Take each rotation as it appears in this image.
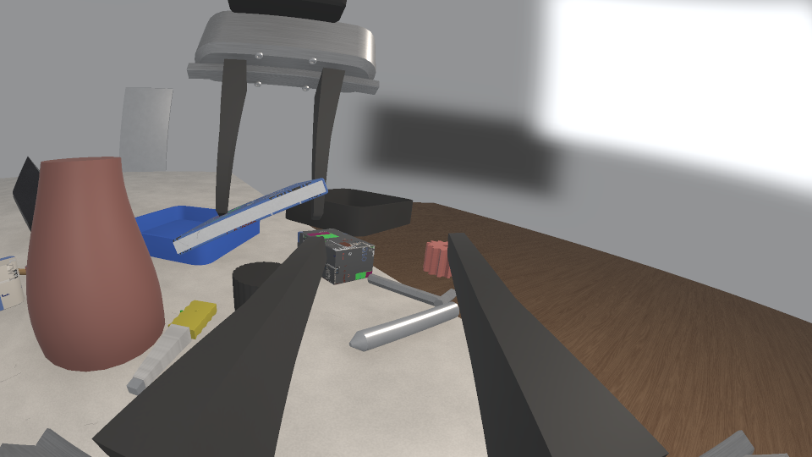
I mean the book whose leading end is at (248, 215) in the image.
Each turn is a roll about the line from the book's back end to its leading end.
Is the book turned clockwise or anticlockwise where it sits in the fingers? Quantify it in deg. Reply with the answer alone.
Anticlockwise, 24°

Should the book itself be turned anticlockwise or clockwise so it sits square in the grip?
Clockwise
